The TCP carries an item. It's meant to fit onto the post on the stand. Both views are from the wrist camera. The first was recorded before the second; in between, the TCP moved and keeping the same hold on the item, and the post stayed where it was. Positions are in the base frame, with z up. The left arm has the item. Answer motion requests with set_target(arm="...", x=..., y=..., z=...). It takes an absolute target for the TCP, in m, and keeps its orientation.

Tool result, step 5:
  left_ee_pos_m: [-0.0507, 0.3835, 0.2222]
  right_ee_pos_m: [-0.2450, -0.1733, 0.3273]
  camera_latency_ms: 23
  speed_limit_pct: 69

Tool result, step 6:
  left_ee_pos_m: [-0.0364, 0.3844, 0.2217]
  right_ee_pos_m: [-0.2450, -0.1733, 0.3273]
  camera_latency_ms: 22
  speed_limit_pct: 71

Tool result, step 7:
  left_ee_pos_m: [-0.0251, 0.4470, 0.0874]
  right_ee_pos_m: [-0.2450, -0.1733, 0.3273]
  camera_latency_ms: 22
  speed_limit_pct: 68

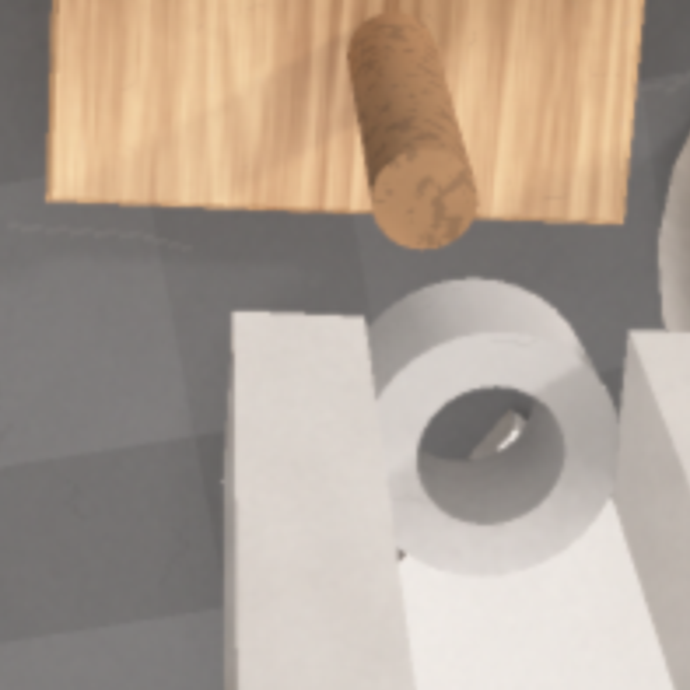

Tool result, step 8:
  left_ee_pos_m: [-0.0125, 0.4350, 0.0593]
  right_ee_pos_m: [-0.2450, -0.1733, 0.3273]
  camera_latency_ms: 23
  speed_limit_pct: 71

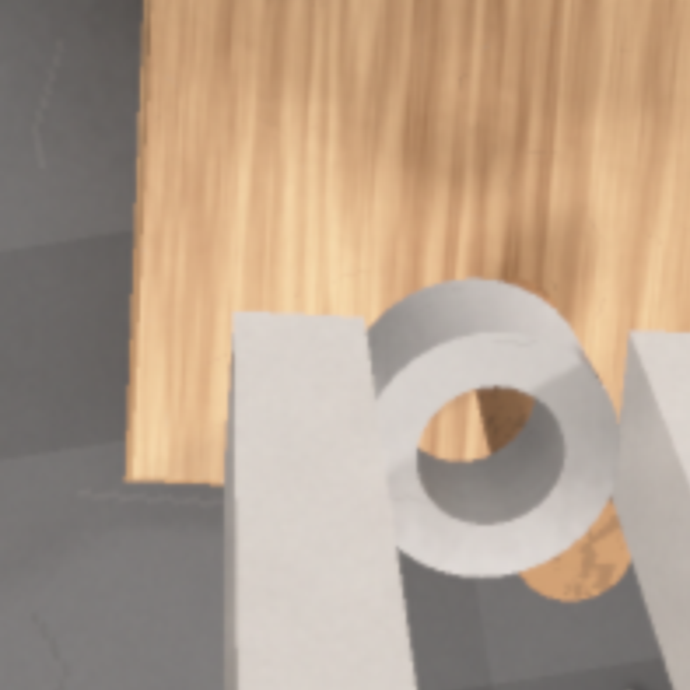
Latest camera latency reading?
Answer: 23 ms
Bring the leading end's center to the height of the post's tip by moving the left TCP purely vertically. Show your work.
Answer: Now at [-0.0125, 0.4350, 0.0593]
Move by [0.0000, 0.0000, -0.0022]
x: -0.0125 + 0.0000 = -0.0125
y: 0.4350 + 0.0000 = 0.4350
z: 0.0593 - 0.0022 = 0.0571
So: set_target(arm="left", x=-0.0125, y=0.4350, z=0.0571)
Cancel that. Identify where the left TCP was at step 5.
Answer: [-0.0507, 0.3835, 0.2222]
